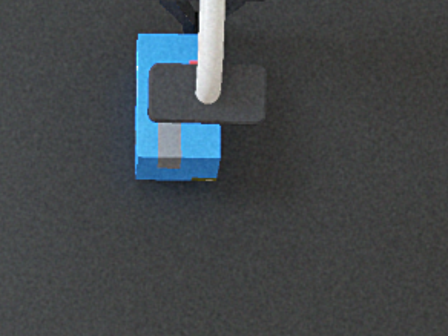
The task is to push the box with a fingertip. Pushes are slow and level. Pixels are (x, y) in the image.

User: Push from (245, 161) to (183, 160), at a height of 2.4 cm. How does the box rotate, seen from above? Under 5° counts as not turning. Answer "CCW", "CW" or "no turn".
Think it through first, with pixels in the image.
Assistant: In the image, it goes mostly left.
The center of mass is at (176, 107). Projected to the push's height, it's at (177, 103).
The push's line passes below the center of mass.
Pushing left, below the center of mass, turns it clockwise.
Answer: CW
